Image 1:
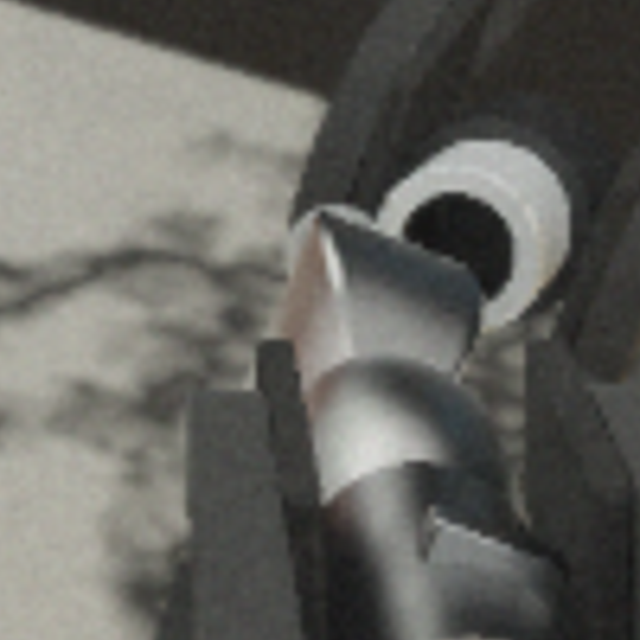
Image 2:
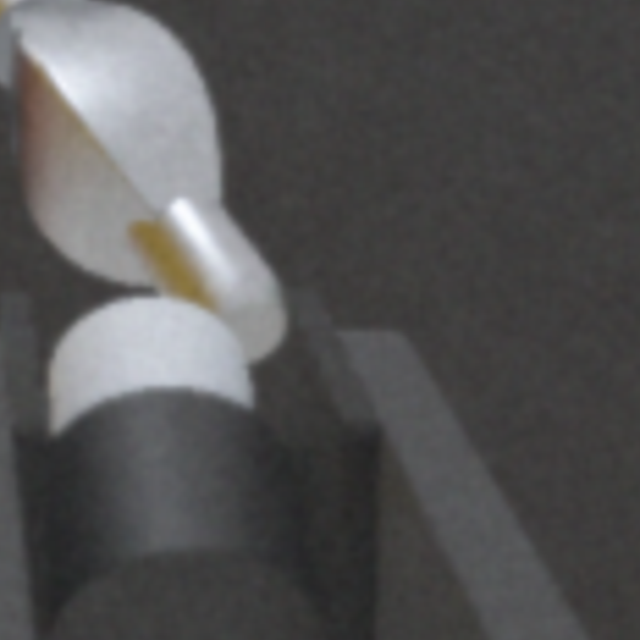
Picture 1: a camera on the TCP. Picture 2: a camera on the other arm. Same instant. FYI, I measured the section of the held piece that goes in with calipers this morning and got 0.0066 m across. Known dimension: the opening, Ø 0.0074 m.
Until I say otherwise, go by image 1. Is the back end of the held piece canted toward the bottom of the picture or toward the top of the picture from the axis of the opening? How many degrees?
Down, 5°
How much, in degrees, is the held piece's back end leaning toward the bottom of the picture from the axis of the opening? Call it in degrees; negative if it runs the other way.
5
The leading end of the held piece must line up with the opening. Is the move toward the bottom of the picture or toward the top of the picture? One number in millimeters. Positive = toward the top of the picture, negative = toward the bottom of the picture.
-1
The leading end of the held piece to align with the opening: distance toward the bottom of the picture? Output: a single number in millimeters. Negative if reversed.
1
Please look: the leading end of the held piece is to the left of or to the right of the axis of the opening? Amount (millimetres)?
Left, 7 mm
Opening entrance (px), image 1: (456, 251)
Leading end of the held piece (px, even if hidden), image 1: (332, 246)
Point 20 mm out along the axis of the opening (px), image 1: (389, 313)
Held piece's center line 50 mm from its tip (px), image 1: (405, 525)
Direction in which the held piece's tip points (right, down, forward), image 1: [0.04, -0.16, 0.99]
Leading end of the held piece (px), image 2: (249, 332)
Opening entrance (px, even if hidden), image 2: (147, 374)
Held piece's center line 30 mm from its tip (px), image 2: (68, 79)
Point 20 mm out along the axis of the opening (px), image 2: (122, 188)
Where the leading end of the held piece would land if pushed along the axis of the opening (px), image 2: (261, 395)
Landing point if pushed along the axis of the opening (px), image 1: (355, 228)
